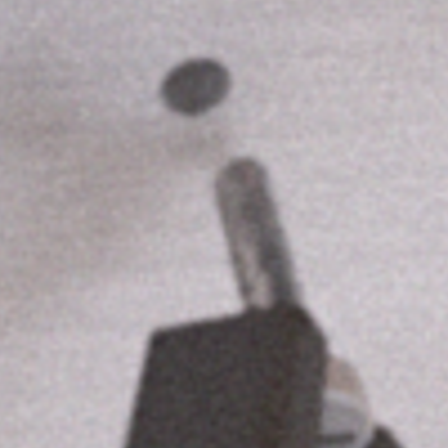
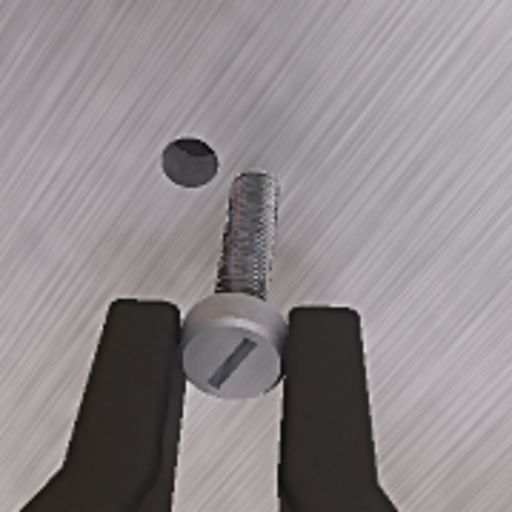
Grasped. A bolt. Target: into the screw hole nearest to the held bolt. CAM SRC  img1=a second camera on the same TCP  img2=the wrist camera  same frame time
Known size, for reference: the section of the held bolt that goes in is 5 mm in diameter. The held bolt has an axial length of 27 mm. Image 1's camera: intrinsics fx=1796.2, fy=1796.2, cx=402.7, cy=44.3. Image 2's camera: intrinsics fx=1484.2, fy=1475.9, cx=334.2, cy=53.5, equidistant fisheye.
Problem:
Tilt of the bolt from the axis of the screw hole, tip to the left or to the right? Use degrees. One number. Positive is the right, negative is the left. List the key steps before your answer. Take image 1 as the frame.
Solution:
Tip at [240, 177]
10 mm back along its center line: [263, 265]
If it were straight, that would be at [272, 261]
The difference has a component of 9.3 px to the left
At about 13.01 px/mm, that's 9.3 / 13.01 = 0.7 mm
Its tail end leans asin(0.7 / 10) = 4° that way, so its tip points to the right
So: +4
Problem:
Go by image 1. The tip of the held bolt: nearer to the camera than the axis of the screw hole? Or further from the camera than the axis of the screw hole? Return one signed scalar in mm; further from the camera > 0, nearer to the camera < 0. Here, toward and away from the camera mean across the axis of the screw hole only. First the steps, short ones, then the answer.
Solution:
Image 1: tip at [240, 177], screw hole at [195, 87]
Image 2: tip at [256, 188], screw hole at [189, 163]
Let g be the gap along the axis, d the offset away from image 1's camera, and s the offset to the right in image 1
s ≈ 0.8 mm
In image 1 it looks 8.1 mm out along the axis: 0.65 g + 0.76 d = 8.1
In image 2 it looks 7.1 mm across the axis (right is positive): 1.0 d - 0.08 s = 7.1
Solving: g = 4.1 mm, d = 7.2 mm
So: +7.2
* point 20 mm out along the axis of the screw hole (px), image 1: [258, 256]
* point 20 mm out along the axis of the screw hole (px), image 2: [163, 267]
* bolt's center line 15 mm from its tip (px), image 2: [243, 278]
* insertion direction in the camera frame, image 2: [0.04, -0.42, 0.91]
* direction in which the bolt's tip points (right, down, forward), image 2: [0.03, -0.48, 0.88]
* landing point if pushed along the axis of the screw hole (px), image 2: [259, 168]
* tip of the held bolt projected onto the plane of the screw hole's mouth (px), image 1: [228, 144]
